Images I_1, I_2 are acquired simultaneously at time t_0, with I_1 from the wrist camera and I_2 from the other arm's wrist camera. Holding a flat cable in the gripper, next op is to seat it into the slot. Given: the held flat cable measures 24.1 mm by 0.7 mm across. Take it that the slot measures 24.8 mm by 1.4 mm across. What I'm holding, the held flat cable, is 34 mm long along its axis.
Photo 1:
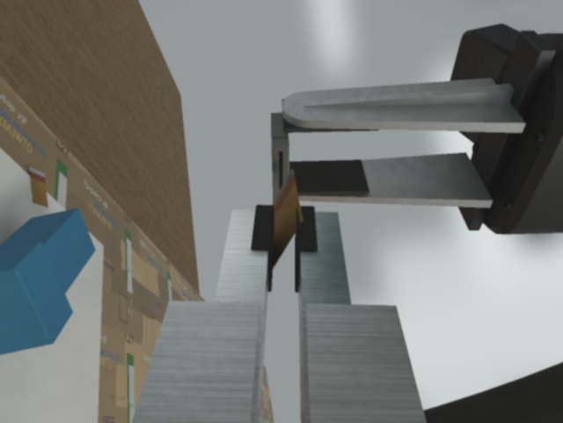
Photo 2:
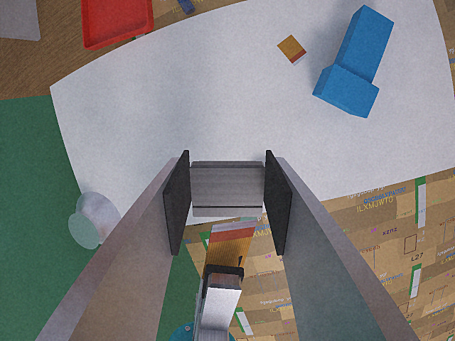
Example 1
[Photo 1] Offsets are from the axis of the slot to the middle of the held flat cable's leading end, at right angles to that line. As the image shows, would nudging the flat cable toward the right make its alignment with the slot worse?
No
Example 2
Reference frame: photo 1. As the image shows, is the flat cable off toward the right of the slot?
No
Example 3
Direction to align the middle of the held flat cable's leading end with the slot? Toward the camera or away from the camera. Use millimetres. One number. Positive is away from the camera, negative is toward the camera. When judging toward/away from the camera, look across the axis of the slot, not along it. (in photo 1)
-4
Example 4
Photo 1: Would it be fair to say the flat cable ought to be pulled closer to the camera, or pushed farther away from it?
pulled
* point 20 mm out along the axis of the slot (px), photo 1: (282, 214)
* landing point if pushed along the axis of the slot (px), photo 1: (277, 185)
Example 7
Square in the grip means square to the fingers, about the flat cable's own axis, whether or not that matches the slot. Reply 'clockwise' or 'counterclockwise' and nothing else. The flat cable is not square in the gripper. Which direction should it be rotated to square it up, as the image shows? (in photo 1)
counterclockwise
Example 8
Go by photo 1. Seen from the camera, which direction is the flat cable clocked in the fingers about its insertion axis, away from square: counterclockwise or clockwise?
clockwise
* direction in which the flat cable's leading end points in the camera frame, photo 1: [-0.09, -0.54, 0.84]
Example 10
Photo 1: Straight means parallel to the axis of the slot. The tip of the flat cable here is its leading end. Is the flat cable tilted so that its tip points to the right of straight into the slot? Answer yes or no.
no
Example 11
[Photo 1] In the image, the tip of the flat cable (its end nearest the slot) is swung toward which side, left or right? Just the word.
left
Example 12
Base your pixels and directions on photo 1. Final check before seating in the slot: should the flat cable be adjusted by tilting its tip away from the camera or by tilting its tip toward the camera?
It should be adjusted by tilting its tip 11.0° toward the camera.
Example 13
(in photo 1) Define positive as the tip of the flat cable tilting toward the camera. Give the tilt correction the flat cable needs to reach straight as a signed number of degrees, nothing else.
11.0
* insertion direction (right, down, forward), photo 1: [-0.04, -0.69, 0.72]
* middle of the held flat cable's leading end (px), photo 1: (278, 195)
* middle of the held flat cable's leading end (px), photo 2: (235, 222)
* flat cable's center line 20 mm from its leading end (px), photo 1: (282, 224)
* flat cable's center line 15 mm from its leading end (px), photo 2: (229, 247)
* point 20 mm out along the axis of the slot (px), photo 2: (227, 247)
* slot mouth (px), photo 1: (280, 178)
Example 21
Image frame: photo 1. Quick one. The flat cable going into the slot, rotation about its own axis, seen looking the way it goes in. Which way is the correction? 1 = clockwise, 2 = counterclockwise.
2
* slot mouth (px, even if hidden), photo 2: (227, 213)
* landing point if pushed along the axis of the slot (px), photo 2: (236, 212)
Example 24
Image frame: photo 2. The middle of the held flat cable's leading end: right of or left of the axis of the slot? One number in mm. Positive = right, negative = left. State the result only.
4
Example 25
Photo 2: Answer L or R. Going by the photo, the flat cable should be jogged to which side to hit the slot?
L
